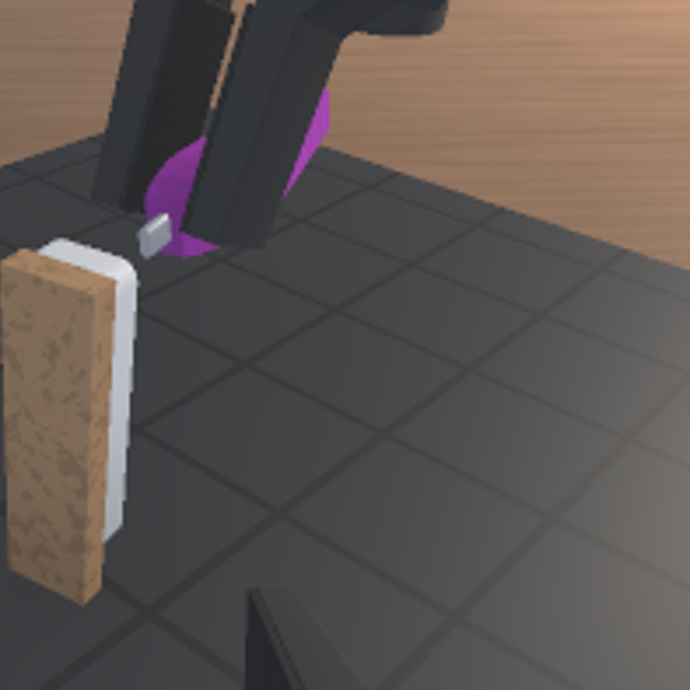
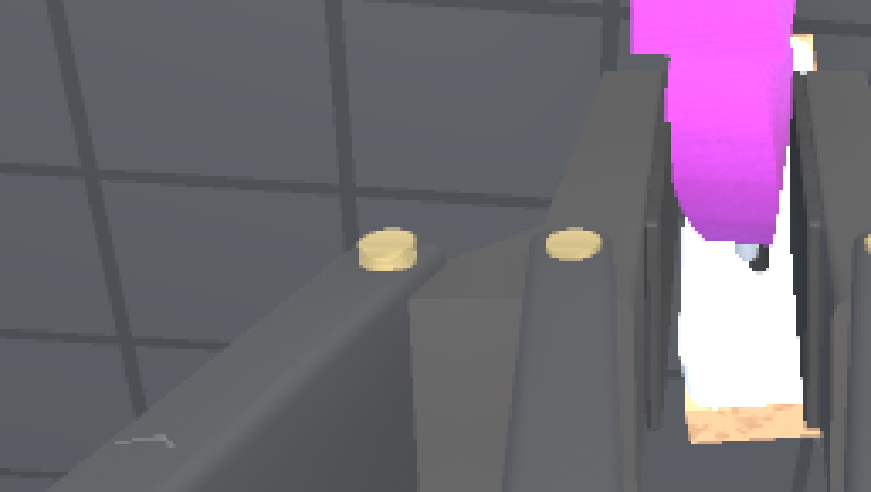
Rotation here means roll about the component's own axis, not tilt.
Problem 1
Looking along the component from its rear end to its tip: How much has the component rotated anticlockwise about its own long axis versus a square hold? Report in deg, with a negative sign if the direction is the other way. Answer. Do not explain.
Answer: -8.0
